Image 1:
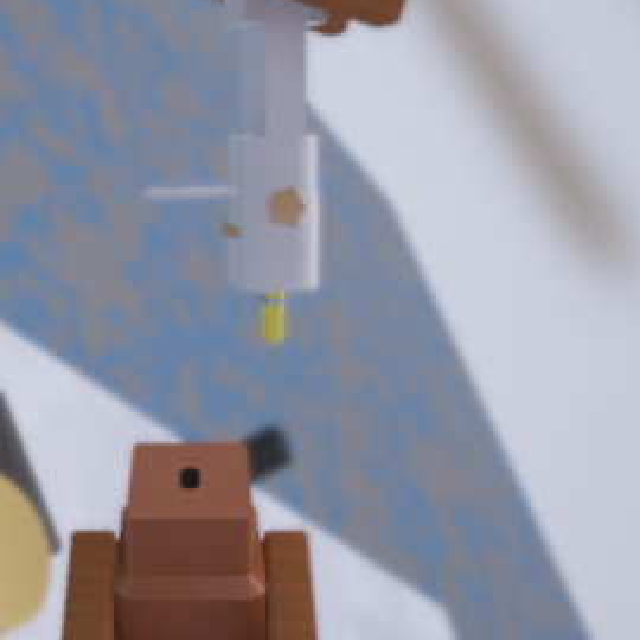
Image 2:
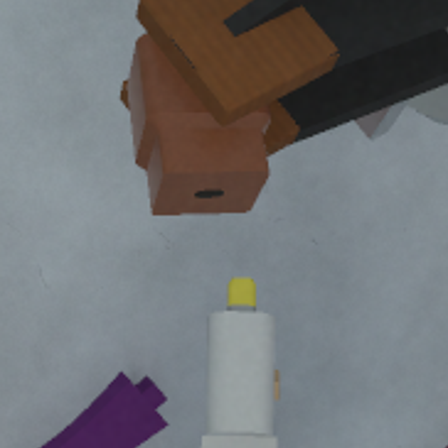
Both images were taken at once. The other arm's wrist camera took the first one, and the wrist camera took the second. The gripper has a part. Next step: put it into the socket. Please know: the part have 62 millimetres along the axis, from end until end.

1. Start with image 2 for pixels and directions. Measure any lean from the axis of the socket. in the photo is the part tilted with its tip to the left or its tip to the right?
right
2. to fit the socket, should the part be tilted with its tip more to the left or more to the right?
left
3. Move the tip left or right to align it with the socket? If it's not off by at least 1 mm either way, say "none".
left
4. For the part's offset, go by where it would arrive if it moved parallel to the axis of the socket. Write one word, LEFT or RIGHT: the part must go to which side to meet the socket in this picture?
LEFT
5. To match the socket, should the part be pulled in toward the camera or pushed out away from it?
Pushed out
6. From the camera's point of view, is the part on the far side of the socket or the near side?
The near side
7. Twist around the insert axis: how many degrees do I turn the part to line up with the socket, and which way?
12°, clockwise
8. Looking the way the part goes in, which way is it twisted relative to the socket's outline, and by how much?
Counterclockwise, 12°
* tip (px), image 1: (272, 338)
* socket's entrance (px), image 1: (189, 478)
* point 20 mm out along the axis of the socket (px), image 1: (189, 309)
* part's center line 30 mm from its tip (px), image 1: (272, 40)
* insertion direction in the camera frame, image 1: [0.00, 0.94, 0.33]
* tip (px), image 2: (242, 279)
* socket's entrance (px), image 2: (209, 194)
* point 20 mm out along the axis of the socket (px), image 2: (228, 324)
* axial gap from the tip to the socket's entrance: 16.9 mm
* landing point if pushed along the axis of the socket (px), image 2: (224, 165)
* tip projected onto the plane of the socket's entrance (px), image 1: (267, 480)
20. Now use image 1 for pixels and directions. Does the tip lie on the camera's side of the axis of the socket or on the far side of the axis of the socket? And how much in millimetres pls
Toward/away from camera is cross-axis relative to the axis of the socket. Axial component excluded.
camera's side, 0.1 mm
